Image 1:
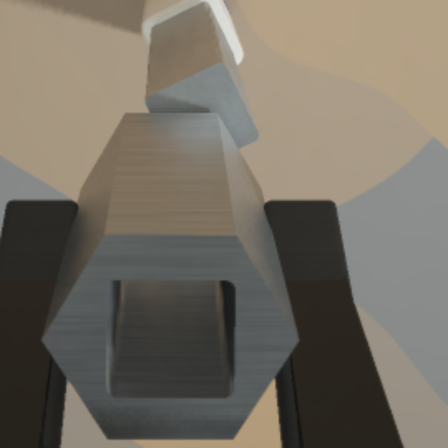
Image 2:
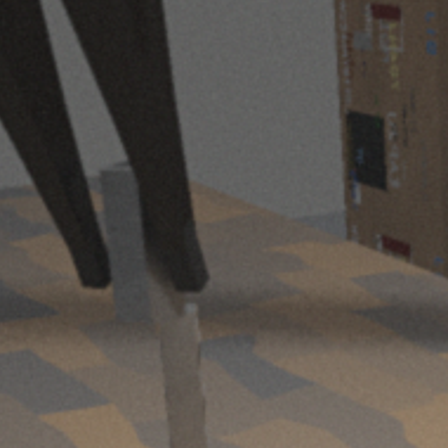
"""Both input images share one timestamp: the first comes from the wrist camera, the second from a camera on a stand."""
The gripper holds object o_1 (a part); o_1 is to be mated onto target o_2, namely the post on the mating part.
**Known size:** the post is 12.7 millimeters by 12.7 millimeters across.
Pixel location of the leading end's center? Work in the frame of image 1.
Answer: (171,188)
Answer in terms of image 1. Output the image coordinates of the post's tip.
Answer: (202,118)
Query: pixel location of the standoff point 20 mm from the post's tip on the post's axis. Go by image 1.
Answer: (207,158)
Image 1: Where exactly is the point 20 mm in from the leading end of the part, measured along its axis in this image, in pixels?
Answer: (170,237)
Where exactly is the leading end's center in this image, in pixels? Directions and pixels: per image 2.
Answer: (150,314)
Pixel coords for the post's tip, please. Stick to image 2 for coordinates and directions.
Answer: (177,309)
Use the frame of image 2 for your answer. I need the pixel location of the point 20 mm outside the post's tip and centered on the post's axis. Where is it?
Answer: (171,249)
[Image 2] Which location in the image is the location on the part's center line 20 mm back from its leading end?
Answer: (144,254)
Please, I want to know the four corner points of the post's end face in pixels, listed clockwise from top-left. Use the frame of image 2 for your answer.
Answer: (158,306), (196,303), (196,312), (157,315)
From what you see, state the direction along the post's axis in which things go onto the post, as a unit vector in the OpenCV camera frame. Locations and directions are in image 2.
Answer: [0.05, 0.94, 0.34]
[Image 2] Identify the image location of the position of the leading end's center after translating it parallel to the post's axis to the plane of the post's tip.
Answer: (150,316)
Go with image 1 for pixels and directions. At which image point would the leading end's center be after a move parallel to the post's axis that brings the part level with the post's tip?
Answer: (171,186)
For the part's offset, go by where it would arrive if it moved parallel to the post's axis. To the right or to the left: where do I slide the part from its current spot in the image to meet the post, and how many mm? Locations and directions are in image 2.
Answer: To the right, 8.8 mm
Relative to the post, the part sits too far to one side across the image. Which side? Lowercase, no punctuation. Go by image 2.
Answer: left
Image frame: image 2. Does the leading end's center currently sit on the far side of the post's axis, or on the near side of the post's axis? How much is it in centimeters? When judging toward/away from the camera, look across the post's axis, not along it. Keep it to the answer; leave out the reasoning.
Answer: 0.67 cm to the near side
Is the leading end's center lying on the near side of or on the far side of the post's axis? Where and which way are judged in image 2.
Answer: Near side
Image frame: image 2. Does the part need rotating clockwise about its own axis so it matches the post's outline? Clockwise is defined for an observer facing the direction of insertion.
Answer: No
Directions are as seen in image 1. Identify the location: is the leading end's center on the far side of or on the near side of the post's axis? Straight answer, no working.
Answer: Far side
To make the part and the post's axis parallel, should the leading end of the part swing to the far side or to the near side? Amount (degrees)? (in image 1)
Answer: 0°
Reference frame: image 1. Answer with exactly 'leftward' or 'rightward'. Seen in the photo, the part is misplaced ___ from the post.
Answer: leftward
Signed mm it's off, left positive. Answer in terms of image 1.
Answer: 5.1 mm
